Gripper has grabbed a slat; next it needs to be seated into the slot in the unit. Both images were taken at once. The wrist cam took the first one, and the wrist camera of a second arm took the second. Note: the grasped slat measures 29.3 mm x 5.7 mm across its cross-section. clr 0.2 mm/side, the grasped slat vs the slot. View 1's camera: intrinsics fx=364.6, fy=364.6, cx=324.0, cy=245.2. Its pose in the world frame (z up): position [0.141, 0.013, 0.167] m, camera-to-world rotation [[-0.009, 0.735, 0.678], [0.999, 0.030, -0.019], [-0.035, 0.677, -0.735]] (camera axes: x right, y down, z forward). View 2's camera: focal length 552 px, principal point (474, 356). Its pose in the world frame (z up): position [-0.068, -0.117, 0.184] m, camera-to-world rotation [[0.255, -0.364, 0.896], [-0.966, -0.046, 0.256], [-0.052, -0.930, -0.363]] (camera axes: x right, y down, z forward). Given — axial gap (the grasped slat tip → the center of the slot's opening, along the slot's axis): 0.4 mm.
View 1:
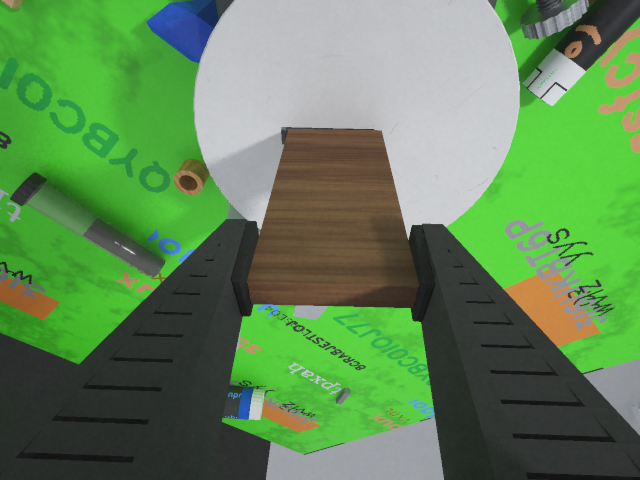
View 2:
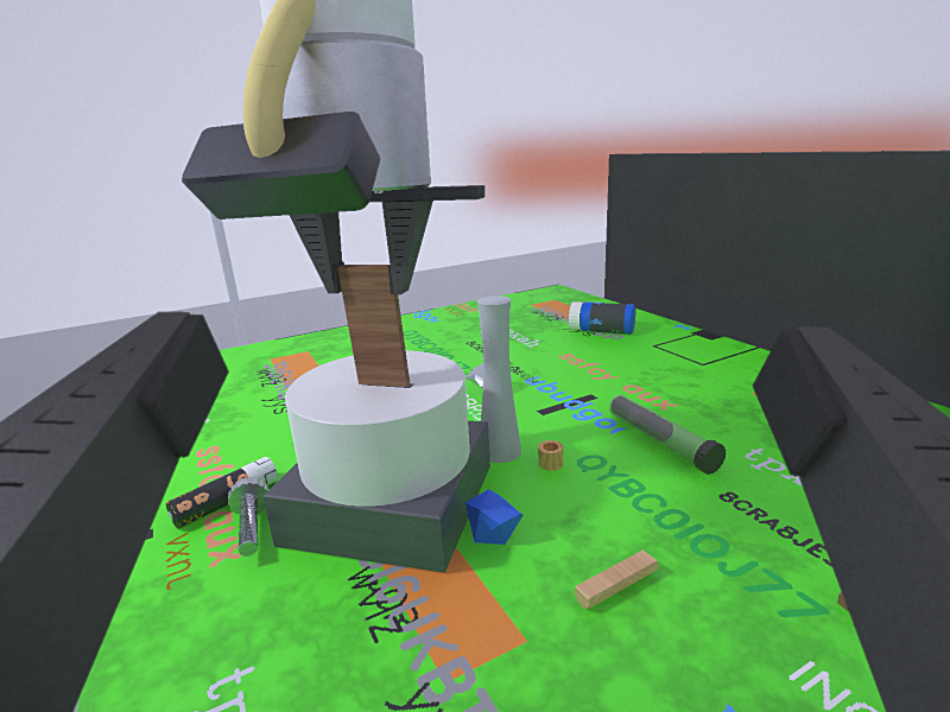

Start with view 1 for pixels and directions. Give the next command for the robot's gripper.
Tilt the slat's back end 4° further from the camera, pivoting on its tip. Move the slat 2.4 mm to the left. Then slide it straight in.
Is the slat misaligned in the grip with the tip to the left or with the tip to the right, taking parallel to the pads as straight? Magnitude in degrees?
0°
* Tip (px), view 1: (334, 137)
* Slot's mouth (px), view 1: (327, 137)
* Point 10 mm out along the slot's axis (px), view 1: (326, 152)
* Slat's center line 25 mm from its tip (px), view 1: (334, 175)
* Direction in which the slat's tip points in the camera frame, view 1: [0.03, -0.63, 0.78]
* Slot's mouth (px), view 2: (388, 384)
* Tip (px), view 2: (384, 383)
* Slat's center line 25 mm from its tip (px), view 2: (377, 343)
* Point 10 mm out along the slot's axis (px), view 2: (386, 368)
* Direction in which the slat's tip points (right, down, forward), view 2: [0.07, 0.91, 0.42]
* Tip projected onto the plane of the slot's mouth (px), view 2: (384, 384)
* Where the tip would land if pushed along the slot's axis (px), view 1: (334, 137)
